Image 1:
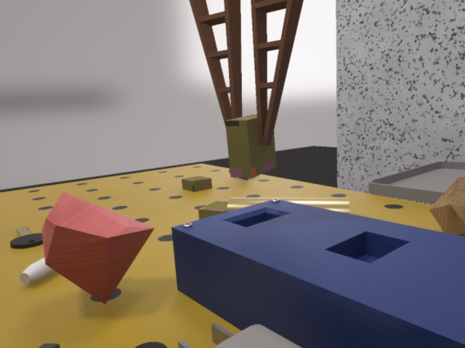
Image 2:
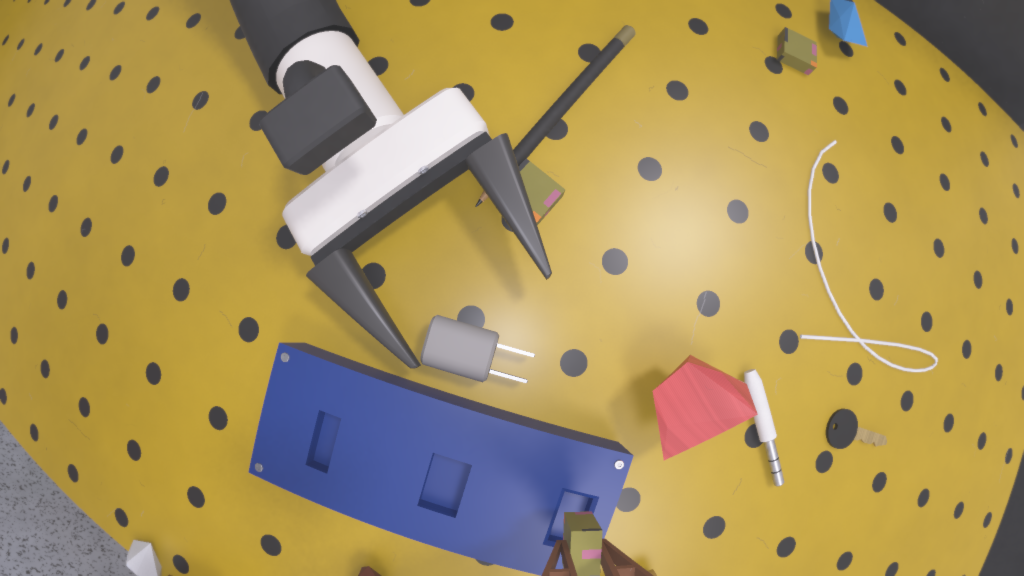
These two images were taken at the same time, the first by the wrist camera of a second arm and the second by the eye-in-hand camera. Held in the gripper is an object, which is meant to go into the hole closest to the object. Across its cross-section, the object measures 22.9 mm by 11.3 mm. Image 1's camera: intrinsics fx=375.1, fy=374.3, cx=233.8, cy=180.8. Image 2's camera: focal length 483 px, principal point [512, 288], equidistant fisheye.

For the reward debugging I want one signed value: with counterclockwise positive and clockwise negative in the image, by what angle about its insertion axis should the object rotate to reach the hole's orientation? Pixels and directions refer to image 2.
-16°
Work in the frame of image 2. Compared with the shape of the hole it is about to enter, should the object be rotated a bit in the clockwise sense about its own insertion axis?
Yes
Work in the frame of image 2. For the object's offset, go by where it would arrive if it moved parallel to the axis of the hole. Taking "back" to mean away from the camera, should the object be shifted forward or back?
back
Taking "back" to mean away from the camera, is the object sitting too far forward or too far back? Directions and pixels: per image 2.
too far forward
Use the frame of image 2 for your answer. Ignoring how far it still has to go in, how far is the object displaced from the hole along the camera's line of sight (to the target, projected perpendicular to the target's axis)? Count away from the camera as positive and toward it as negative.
-1.2 mm
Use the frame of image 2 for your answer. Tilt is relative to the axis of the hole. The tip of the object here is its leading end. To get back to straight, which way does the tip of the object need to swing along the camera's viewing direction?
Toward the camera
